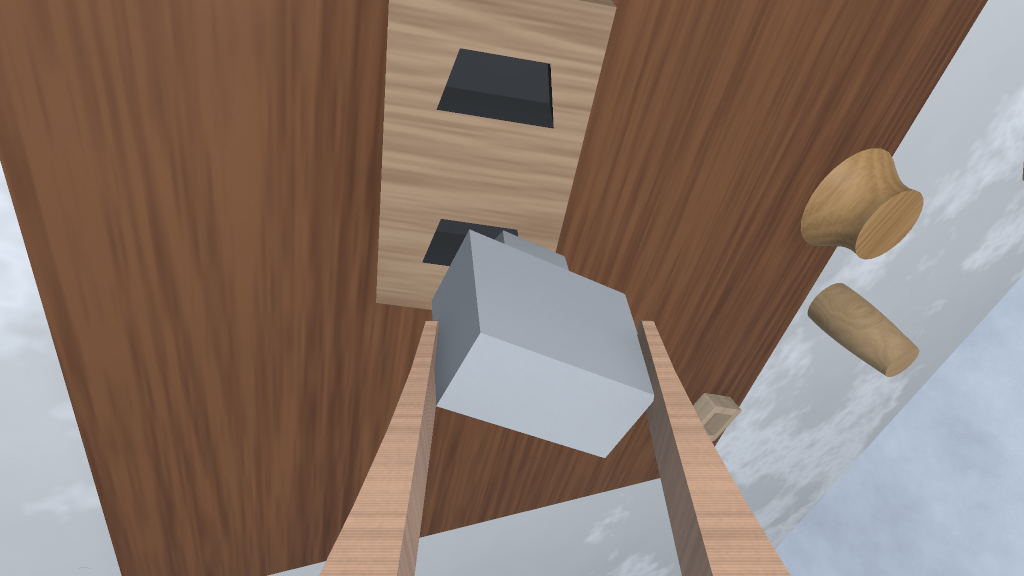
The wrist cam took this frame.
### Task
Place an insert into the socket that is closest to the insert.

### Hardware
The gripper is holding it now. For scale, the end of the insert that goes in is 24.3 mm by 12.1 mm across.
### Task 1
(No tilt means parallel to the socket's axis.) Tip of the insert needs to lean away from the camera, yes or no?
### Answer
No
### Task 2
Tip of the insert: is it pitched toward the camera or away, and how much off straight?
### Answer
Away, 2.6°
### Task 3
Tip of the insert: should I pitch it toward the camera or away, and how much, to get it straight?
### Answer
Toward, 2.6°
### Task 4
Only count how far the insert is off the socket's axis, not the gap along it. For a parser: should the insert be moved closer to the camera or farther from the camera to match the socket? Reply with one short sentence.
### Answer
It should be moved closer to the camera.
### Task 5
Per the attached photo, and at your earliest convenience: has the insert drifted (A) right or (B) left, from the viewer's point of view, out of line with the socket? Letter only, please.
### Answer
A
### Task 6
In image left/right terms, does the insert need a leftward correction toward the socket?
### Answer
Yes
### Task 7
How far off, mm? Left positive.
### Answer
-12 mm
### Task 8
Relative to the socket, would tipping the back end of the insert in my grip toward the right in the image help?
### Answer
No
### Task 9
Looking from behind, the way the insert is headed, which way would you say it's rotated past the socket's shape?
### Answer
Clockwise.
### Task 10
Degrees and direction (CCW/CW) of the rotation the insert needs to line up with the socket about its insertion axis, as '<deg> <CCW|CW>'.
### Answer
18.1 CCW
